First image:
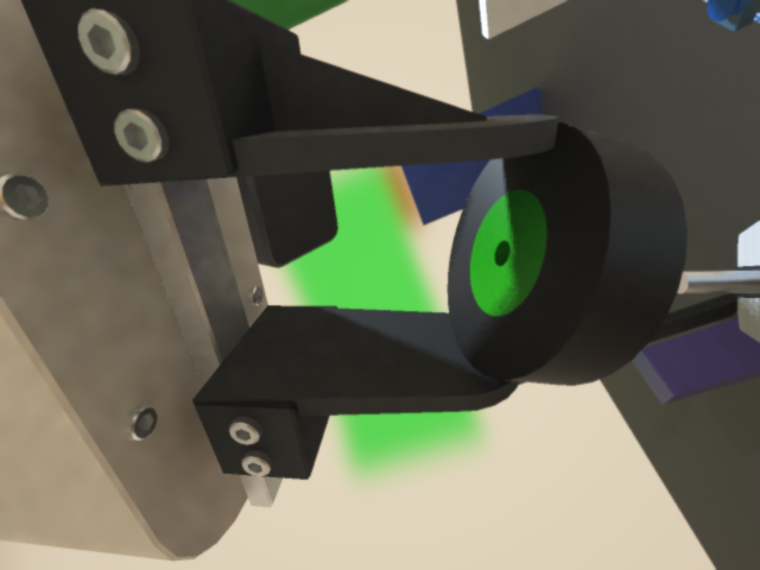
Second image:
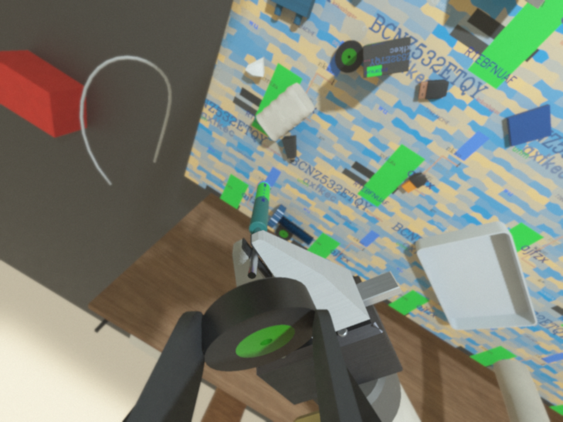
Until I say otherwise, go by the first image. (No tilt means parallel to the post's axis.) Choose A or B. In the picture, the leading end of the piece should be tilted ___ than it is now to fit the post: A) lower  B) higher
B
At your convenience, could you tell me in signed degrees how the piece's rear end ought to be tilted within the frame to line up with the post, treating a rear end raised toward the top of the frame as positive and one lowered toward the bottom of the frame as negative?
-9°
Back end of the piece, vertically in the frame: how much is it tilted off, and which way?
9°, up
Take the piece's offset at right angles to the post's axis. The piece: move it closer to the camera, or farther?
Farther
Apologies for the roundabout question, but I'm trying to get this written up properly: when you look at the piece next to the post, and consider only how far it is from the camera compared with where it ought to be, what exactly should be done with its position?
Move it farther from the camera
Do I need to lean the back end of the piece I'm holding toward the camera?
No.
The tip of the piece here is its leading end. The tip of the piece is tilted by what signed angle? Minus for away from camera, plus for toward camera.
-22°
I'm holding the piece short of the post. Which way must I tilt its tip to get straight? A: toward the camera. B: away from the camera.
A
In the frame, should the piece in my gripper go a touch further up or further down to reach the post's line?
down
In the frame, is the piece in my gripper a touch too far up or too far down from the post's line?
up
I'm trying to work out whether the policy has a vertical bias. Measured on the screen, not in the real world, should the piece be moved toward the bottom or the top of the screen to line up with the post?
Bottom
